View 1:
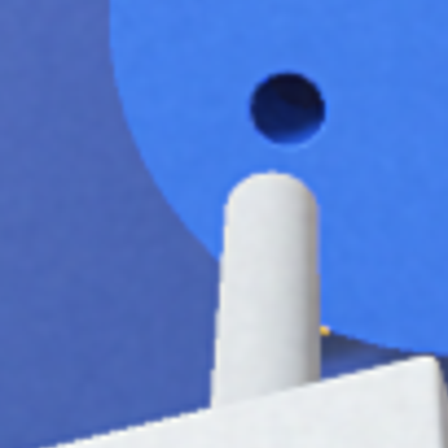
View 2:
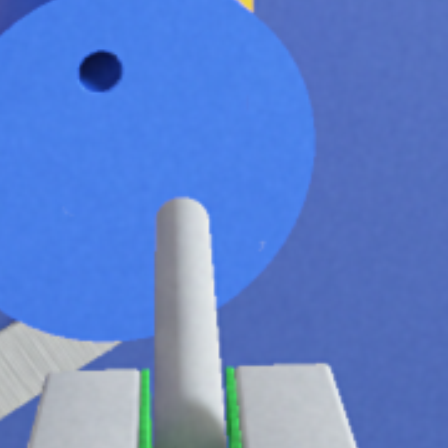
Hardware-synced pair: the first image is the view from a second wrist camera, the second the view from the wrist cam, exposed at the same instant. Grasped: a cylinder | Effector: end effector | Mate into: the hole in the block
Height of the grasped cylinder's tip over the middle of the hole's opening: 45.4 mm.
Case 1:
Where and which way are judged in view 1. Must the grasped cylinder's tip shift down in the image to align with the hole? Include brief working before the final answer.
Tip at [272, 214], hole at [287, 110]
Gap along the axis ≈ 45.4 mm
Pushed straight in, it lands at [316, 103]
Its miss has a component of 7.8 px up in the image
Scale that way ≈ 11.03 px/mm
Offset = 7.8 / 11.03 = 0.7 mm
=> yes
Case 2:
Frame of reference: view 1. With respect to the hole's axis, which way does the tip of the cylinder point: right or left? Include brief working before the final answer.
Tip at [272, 214]
20 mm back along its center line: [267, 365]
If it were straight, that would be at [243, 287]
The difference has a component of 23.5 px right
At about 16.79 px/mm, that's 23.5 / 16.79 = 1.4 mm
Its rear end leans asin(1.4 / 20) = 4° that way, so its tip points left
=> left
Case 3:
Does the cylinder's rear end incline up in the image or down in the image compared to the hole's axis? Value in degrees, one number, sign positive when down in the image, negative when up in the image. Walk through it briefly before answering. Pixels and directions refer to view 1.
Tip at [272, 214]
20 mm back along its center line: [267, 365]
If it were straight, that would be at [243, 287]
The difference has a component of 80.5 px down in the image
At about 16.3 px/mm, that's 80.5 / 16.3 = 4.9 mm
Its rear end leans asin(4.9 / 20) = 14° that way, so its tip points up in the image
=> 14
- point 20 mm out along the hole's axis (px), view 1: [267, 153]
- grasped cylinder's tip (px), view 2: [181, 221]
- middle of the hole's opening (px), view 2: [99, 72]
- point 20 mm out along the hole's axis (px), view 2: [130, 121]
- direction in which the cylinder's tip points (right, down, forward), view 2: [0.01, -0.28, 0.96]
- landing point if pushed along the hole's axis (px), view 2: [100, 89]
